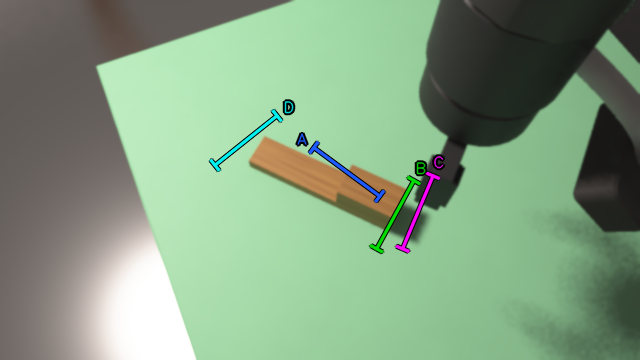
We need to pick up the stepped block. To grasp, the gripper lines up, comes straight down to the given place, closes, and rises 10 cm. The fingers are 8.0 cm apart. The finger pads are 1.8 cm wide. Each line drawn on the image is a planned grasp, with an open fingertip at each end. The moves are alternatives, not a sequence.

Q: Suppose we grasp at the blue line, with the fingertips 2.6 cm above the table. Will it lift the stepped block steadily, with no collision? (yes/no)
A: no

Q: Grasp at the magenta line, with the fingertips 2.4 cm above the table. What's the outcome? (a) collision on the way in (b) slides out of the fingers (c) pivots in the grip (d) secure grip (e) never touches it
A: e

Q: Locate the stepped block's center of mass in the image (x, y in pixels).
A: [342, 187]

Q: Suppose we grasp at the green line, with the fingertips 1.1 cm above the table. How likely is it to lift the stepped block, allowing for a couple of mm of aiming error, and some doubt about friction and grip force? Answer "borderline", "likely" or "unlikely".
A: likely
